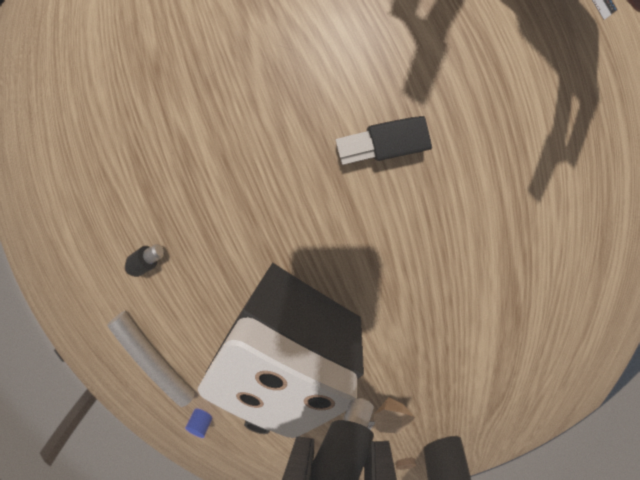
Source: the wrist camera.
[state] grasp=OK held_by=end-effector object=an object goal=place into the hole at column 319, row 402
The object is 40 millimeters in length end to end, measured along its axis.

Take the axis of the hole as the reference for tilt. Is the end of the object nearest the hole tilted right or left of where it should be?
right
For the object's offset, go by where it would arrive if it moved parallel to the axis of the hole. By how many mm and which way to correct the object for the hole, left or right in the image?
17.8 mm left
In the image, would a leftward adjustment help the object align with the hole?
Yes
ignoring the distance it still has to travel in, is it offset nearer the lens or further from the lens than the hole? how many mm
nearer the lens, 5.2 mm
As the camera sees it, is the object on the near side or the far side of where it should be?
the near side
